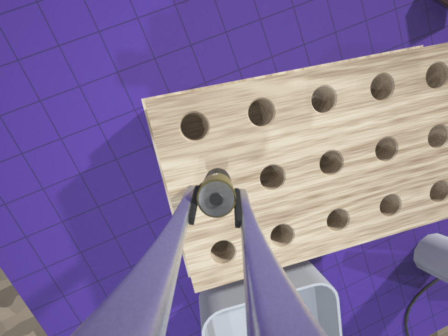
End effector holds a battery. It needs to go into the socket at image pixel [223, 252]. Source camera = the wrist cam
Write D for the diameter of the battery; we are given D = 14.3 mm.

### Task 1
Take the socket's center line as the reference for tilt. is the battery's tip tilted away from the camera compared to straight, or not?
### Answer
yes

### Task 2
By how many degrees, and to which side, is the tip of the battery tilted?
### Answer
6° to the right

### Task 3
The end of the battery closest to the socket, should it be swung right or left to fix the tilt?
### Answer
It should be swung left.

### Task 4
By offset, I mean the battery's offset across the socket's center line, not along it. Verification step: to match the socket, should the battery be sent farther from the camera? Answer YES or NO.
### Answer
YES
